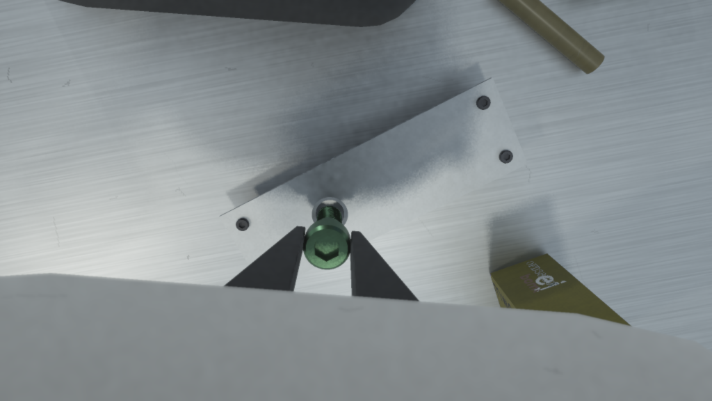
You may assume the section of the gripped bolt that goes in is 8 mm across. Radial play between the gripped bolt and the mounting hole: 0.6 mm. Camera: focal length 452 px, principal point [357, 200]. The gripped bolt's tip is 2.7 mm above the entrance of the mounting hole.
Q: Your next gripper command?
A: It's lined up and straight, so push it straight in.
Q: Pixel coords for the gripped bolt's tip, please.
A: [329, 217]
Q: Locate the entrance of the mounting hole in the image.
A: [329, 214]
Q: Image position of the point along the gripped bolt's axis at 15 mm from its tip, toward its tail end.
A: [328, 233]
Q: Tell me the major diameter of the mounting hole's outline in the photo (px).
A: 29
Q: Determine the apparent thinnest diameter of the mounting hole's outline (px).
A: 27
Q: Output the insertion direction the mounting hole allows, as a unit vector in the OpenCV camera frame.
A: [-0.03, -0.26, 0.96]
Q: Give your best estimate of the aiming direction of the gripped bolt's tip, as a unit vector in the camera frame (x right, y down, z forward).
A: [-0.03, -0.26, 0.96]
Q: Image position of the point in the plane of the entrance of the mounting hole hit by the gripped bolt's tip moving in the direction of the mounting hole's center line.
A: [329, 214]
